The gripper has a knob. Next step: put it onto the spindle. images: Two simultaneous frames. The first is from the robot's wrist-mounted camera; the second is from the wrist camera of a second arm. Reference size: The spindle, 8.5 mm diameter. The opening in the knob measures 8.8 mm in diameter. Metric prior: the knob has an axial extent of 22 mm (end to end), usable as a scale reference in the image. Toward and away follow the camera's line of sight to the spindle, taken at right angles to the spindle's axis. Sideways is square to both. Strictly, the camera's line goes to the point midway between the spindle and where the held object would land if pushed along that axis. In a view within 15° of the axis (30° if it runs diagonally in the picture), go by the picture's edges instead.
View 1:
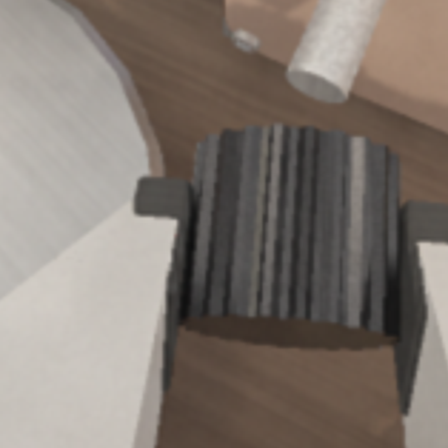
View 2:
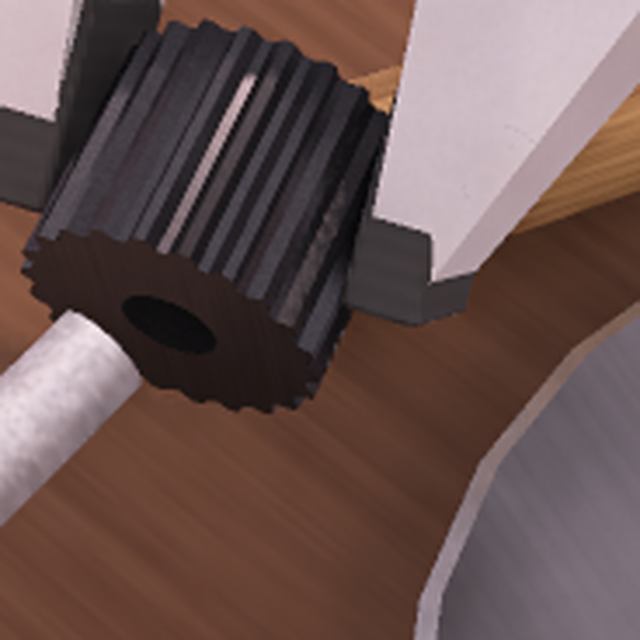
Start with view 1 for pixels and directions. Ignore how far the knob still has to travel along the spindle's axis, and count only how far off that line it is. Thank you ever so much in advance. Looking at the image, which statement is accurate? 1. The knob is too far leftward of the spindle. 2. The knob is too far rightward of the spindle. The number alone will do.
2
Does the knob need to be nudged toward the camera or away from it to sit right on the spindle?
Toward it
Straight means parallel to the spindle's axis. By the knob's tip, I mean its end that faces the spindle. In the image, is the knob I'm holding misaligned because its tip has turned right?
No
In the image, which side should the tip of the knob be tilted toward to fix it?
Right
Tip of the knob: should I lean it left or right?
Right.
